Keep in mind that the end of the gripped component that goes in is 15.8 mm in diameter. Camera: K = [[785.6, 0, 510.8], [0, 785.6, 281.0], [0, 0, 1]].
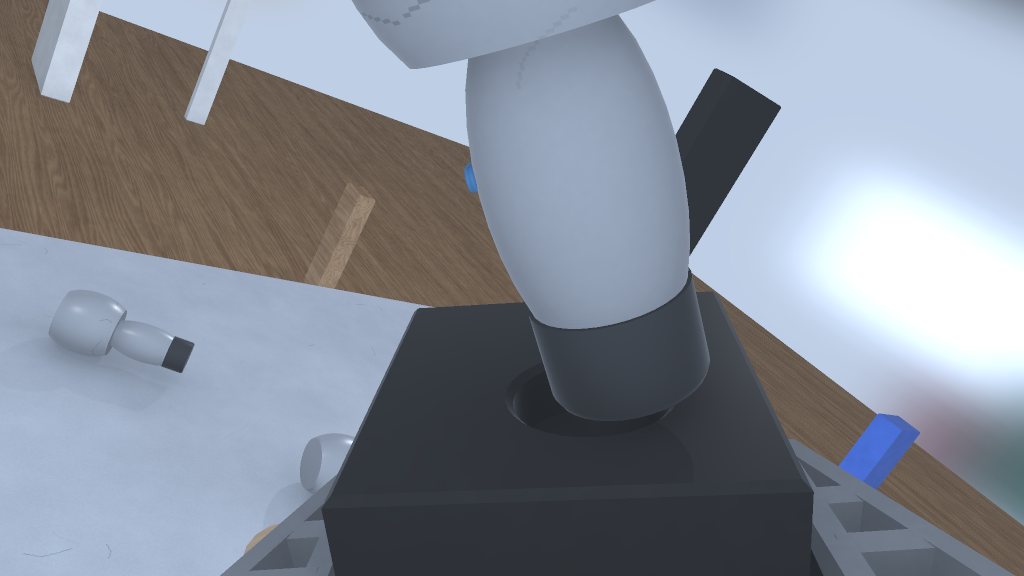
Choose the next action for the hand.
Swing the gripped component's back end 11° right and 2° farther from the camera, pivoting on its tip. Move the gripped component 4 mm left and 2 mm farther from the camera. Then slide it straight in.
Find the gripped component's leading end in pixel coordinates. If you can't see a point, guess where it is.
(630, 377)
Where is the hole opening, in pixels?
(591, 390)
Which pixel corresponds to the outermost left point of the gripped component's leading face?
(557, 391)
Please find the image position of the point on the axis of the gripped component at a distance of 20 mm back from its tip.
(581, 187)
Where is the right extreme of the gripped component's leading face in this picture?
(706, 361)
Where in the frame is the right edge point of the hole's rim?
(671, 388)
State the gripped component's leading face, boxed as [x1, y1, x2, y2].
[558, 339, 707, 421]
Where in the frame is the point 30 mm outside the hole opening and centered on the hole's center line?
(573, 93)
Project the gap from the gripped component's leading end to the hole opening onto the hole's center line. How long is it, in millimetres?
2 mm
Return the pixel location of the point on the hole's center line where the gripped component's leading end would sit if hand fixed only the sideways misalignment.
(589, 371)
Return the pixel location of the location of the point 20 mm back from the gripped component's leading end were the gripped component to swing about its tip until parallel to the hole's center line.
(622, 179)
